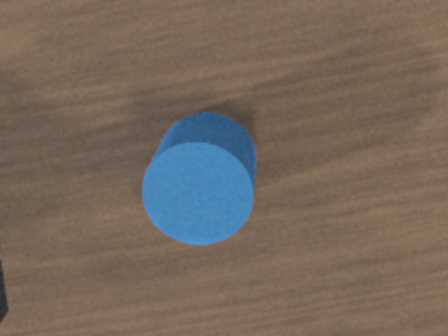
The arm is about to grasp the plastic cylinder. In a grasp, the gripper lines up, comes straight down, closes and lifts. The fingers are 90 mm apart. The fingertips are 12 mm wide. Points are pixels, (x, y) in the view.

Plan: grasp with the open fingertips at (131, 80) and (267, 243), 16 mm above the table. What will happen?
It's held firmly, and lifts cleanly.
